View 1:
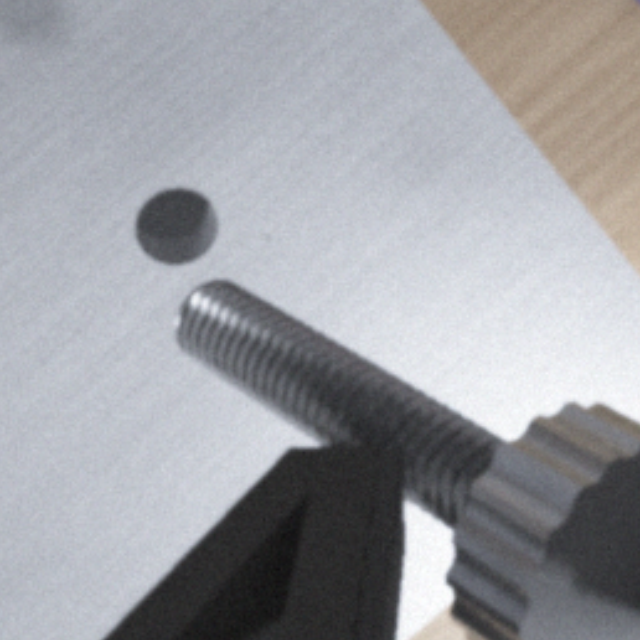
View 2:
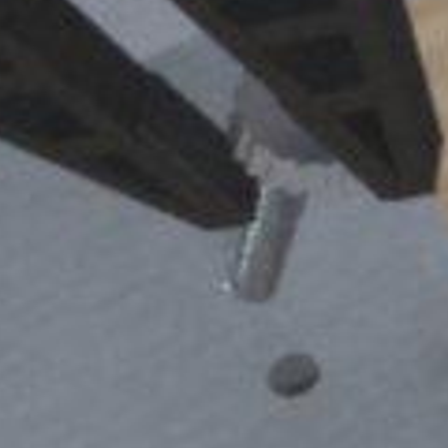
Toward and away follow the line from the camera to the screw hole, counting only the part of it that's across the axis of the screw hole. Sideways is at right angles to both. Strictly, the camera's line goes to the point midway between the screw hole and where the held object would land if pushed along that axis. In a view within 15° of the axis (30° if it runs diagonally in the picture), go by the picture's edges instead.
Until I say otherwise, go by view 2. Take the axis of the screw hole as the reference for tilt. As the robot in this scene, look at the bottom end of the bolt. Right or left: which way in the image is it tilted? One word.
left
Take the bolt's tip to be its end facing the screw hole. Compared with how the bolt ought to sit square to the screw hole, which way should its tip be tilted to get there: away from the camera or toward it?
Toward it
